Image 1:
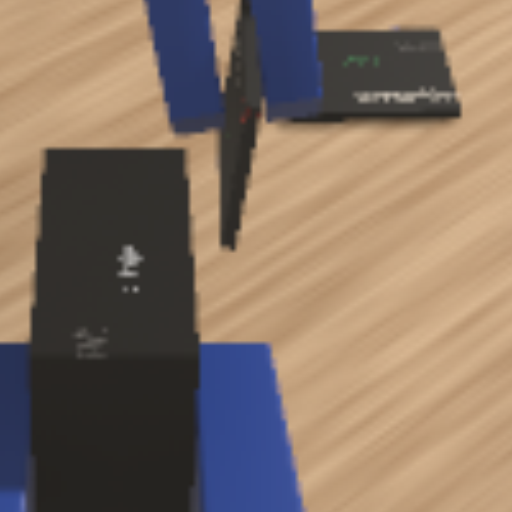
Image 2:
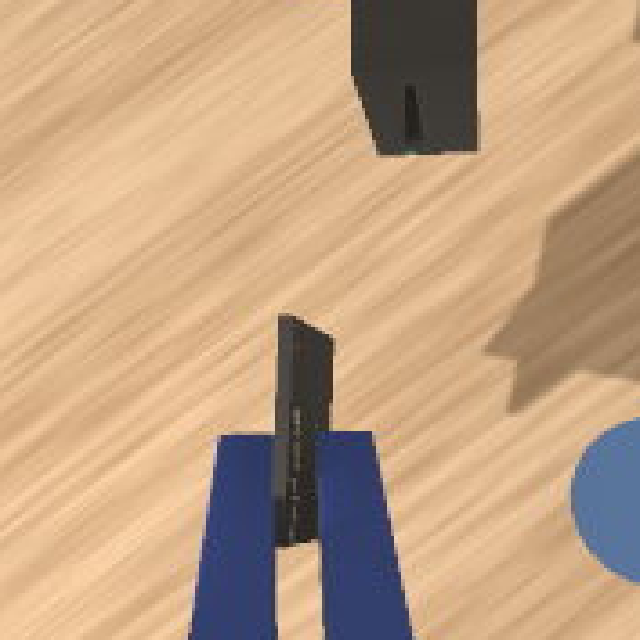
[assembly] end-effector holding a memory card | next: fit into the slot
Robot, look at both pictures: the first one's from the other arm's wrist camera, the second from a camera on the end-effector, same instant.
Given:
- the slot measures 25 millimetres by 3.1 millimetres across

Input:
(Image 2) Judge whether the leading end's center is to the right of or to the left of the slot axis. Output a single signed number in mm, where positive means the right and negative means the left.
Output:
-14.7
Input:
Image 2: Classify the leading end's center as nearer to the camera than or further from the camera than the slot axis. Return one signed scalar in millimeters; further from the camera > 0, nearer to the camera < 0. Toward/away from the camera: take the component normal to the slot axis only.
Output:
7.9
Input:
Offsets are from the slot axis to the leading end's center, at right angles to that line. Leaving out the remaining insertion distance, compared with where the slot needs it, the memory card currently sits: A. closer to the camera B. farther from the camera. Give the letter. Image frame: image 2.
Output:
B
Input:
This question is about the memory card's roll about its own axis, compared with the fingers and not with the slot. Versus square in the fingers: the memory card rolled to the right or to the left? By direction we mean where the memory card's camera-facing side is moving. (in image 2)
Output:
left
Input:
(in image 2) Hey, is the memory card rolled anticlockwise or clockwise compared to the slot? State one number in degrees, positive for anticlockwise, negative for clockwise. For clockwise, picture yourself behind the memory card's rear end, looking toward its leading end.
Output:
5
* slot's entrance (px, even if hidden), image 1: (129, 274)
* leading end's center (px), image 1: (240, 181)
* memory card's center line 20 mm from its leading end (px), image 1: (237, 105)
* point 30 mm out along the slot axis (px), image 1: (128, 139)
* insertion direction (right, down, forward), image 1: [0.02, 0.60, -0.80]
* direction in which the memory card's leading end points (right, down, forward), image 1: [-0.02, 0.61, -0.79]
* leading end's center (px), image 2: (308, 327)
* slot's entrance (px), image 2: (409, 118)
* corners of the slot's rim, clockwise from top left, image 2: (390, 88), (414, 86), (424, 144), (404, 145)
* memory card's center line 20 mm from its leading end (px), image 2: (303, 460)
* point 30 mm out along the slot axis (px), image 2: (410, 324)
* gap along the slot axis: 29.2 mm
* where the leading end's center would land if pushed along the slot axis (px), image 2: (309, 137)
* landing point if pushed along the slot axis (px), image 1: (256, 315)
